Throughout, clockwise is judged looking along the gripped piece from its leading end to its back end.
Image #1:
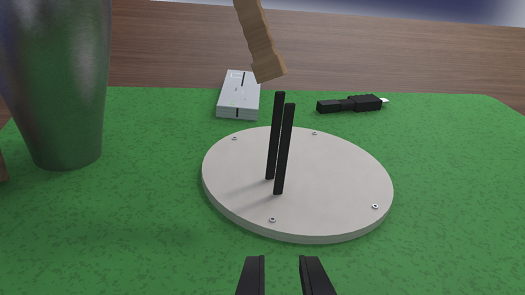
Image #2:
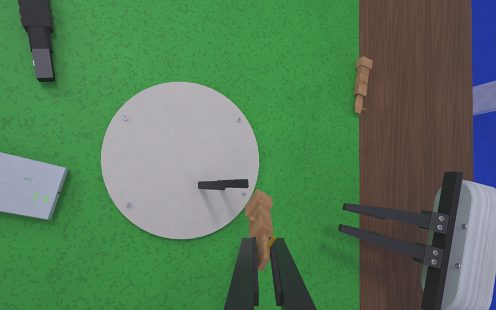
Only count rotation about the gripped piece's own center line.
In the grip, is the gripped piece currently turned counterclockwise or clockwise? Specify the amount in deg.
Counterclockwise, 30°
